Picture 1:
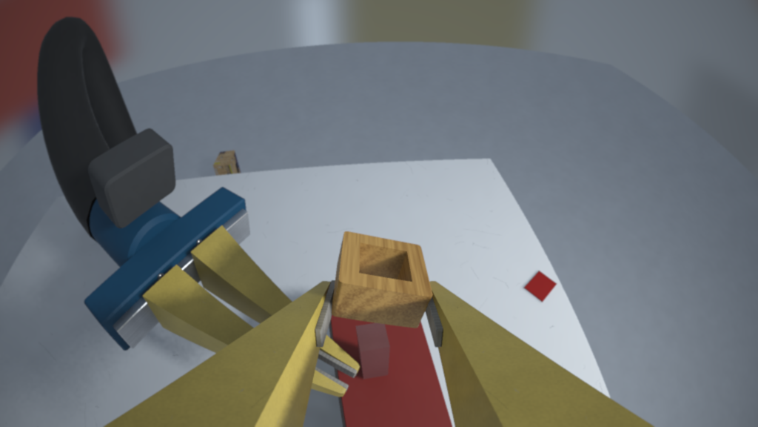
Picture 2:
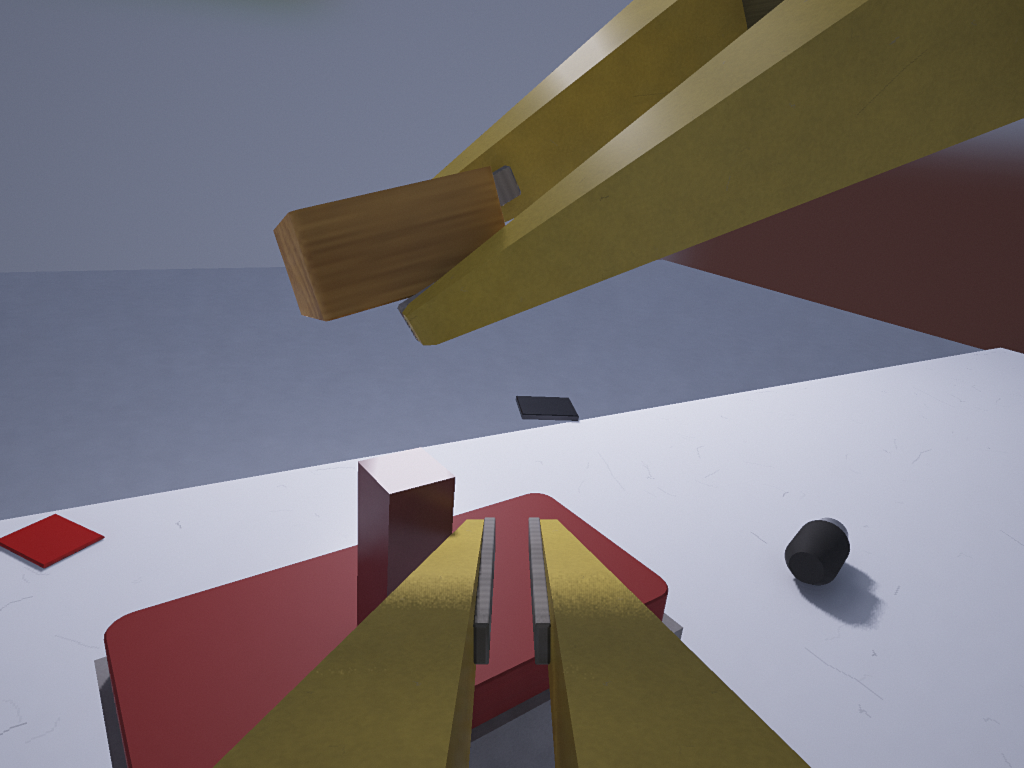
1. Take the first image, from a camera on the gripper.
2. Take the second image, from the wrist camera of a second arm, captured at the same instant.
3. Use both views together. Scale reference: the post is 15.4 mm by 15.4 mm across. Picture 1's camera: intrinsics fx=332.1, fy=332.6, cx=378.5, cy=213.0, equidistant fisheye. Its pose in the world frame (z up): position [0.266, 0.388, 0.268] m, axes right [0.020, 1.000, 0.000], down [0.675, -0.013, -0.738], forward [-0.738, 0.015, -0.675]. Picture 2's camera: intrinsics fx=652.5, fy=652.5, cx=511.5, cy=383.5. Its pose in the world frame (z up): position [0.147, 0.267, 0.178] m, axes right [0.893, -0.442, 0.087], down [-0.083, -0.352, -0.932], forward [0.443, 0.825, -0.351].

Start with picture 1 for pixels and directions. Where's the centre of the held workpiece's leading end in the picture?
(374, 293)
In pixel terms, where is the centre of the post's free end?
(372, 336)
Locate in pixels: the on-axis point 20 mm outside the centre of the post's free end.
(371, 317)
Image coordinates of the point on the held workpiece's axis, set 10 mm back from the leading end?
(380, 276)
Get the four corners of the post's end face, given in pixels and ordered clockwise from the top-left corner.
(355, 325), (384, 321), (389, 346), (360, 351)
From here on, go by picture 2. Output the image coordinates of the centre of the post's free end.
(406, 468)
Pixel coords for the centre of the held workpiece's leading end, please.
(401, 292)
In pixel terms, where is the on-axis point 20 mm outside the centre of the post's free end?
(409, 381)
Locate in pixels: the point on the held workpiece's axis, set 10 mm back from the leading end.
(386, 241)
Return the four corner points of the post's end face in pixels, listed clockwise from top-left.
(357, 461), (420, 447), (455, 476), (389, 493)
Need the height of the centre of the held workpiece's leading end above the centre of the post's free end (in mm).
38
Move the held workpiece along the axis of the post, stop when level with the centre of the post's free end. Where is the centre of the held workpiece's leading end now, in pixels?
(396, 466)
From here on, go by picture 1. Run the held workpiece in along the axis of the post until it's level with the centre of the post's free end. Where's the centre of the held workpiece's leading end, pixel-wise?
(375, 333)
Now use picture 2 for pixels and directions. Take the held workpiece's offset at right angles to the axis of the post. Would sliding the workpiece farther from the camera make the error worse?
Yes
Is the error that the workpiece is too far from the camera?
Yes
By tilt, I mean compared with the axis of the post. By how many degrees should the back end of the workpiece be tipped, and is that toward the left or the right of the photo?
18°, toward the right.
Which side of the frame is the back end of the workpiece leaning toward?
Left
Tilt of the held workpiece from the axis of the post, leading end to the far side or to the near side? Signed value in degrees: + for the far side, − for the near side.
-9
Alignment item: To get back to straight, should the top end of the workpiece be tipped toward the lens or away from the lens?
The top end should be tipped 9° toward the lens.
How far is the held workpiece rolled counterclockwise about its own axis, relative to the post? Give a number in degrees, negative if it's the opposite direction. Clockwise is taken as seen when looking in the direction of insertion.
-11
